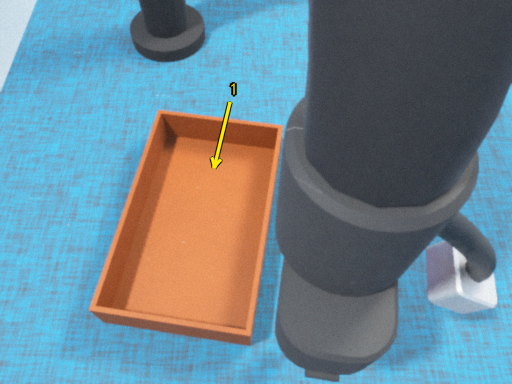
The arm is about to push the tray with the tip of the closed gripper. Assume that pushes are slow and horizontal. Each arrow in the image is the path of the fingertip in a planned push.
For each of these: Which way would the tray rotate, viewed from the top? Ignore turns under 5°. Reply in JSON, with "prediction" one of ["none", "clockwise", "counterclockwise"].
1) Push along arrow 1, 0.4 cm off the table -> {"prediction": "none"}
